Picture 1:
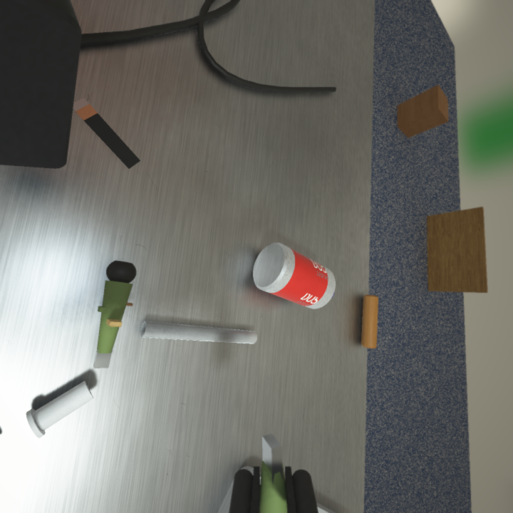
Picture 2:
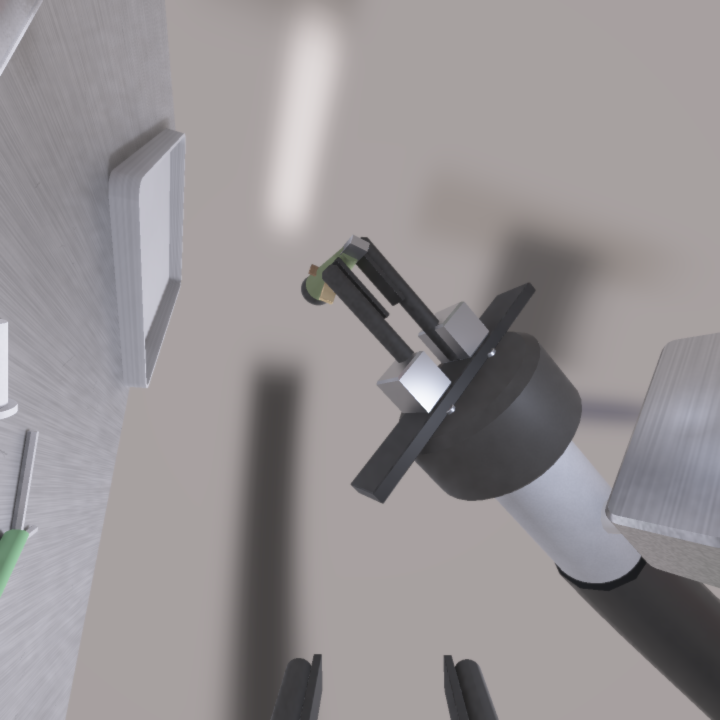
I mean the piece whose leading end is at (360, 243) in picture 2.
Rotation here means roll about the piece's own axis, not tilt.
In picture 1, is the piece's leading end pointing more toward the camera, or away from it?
toward
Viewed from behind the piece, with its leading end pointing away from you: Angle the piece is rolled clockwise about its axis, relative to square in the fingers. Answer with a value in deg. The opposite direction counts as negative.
26
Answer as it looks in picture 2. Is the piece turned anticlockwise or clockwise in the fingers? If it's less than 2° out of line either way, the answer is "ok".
anticlockwise
